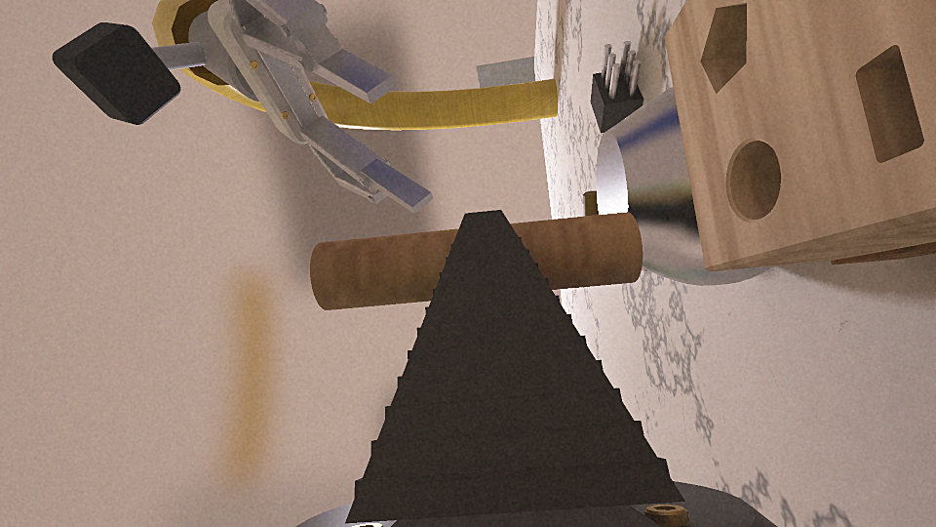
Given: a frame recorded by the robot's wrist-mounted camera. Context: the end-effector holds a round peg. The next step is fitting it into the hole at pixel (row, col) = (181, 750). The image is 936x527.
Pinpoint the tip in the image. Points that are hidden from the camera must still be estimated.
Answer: [628, 247]
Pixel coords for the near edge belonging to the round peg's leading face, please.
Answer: [642, 248]
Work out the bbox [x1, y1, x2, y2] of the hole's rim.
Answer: [727, 141, 778, 219]
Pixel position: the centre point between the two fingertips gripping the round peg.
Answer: [485, 240]
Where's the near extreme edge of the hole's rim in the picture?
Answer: [778, 175]
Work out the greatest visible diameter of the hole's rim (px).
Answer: 79 px
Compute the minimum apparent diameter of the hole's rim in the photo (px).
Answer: 51 px
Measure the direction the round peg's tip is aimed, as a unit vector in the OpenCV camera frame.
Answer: [0.99, -0.09, -0.05]
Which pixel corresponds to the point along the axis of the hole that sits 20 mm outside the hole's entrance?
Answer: [645, 191]
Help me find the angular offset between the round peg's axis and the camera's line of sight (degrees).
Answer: 71°
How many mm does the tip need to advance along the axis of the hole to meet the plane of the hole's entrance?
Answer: 23.7 mm
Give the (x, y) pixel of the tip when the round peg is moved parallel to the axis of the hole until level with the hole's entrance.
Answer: [750, 235]
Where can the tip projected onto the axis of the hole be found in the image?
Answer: [626, 193]
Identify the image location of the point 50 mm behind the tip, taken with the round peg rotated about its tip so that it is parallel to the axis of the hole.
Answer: [383, 270]
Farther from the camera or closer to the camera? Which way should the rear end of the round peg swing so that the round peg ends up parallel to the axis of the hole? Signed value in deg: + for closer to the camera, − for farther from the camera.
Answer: 0
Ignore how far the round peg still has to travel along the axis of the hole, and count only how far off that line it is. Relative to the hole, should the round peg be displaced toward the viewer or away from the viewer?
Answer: Toward the viewer
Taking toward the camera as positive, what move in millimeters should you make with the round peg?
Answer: 0.8 mm
